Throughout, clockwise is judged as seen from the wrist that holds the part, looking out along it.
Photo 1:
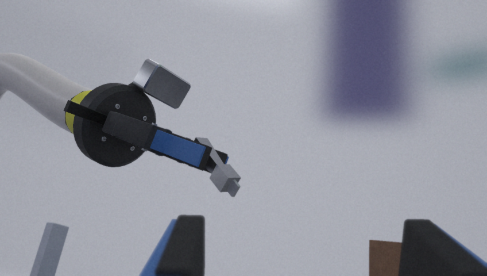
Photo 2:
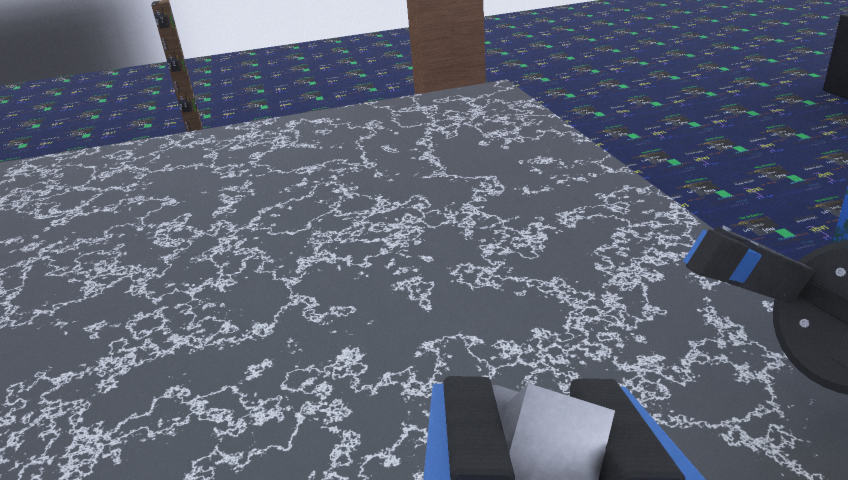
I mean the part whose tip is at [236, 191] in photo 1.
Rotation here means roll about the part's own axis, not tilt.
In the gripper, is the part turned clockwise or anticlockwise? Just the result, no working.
clockwise

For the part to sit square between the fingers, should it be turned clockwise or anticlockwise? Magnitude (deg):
16° anticlockwise
